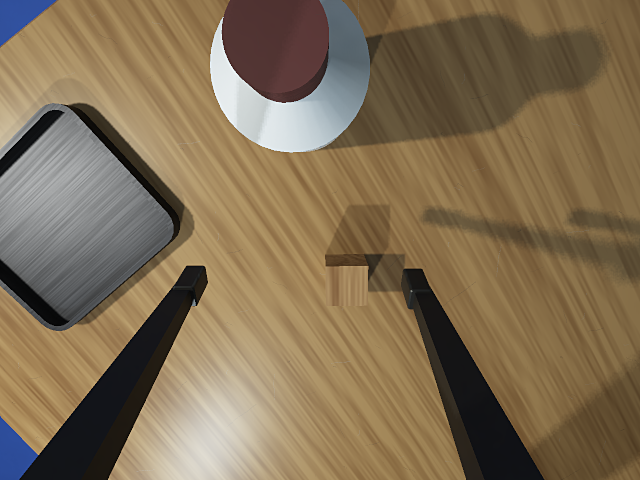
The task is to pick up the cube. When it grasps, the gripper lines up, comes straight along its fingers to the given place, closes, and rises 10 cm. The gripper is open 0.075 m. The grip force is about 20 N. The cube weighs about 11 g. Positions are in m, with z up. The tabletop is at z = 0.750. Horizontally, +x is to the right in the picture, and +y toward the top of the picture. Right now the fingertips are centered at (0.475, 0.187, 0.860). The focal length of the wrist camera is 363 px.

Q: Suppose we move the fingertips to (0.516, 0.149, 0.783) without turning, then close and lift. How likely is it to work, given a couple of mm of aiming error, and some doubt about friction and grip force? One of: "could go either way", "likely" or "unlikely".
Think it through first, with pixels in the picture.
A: Open fingertips: (317, 291) and (439, 293)
Their height above the table: 0.033 m
Way in: clear.
Between the pads: nothing. They close 0.006 m short of it.
Answer: unlikely
